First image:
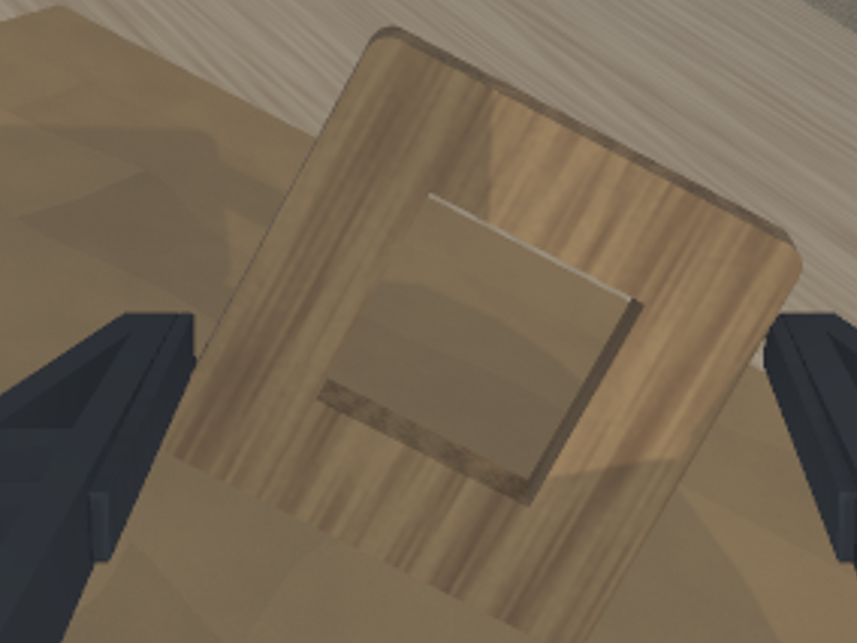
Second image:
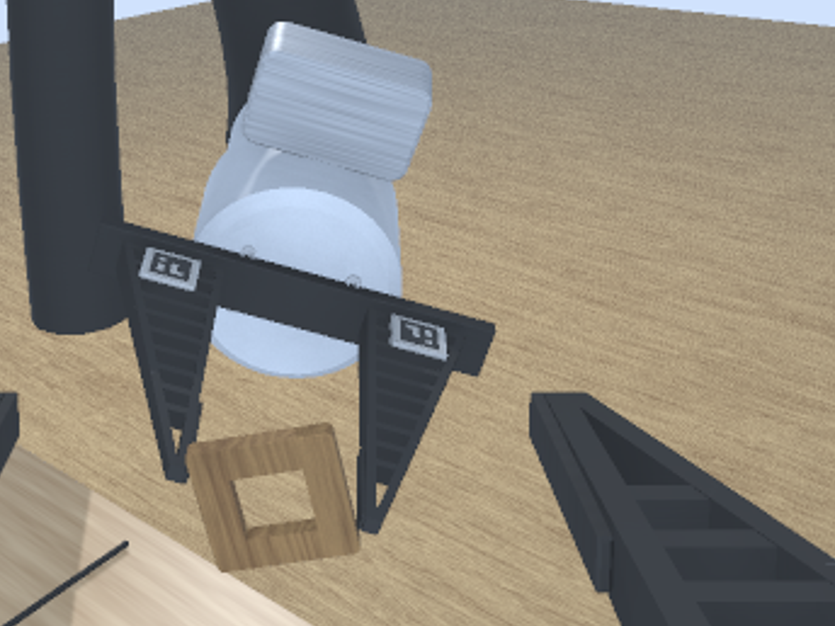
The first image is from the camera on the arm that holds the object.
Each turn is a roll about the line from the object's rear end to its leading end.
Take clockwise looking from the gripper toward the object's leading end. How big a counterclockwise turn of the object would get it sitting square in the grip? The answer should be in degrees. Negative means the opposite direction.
28
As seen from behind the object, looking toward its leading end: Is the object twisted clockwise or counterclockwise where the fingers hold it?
Clockwise
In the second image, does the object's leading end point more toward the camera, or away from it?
Toward
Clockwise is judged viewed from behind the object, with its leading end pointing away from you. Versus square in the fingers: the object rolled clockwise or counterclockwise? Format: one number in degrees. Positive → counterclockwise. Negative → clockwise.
-28
